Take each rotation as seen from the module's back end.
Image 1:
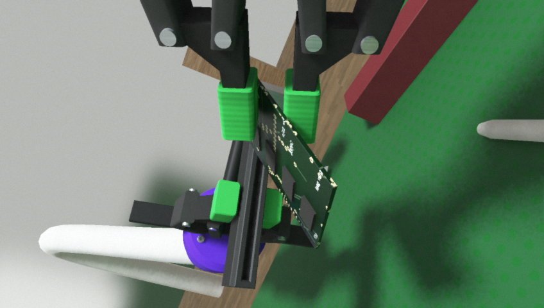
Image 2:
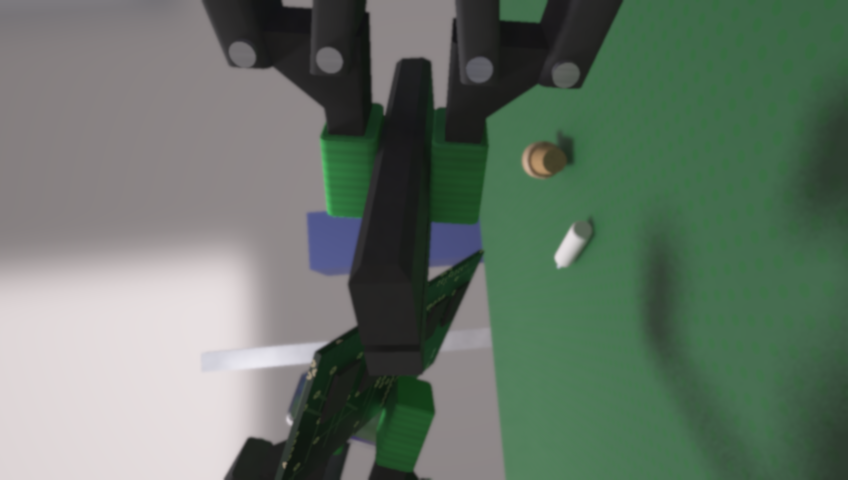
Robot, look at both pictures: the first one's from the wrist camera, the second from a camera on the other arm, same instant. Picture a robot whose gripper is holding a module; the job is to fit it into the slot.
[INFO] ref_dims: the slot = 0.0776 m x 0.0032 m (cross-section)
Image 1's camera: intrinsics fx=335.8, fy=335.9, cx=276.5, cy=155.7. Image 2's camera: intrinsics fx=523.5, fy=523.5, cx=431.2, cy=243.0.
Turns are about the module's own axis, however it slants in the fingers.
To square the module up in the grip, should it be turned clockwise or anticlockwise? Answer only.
Clockwise
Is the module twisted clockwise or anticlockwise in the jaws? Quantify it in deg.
Anticlockwise, 31.1°
